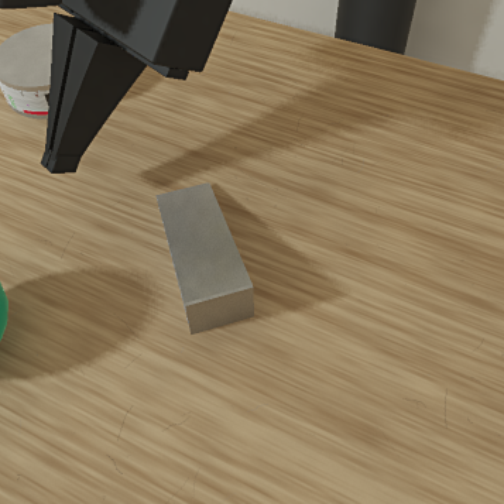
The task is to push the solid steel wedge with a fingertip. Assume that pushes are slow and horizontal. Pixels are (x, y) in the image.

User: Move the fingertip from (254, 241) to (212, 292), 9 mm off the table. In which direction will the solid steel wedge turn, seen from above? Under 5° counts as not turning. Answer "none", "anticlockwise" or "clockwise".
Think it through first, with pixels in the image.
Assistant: In the image, it goes mostly down.
The center of mass is at (205, 261).
The push's line passes right of the center of mass.
Pushing down, right of the center of mass, turns it clockwise.
Answer: clockwise
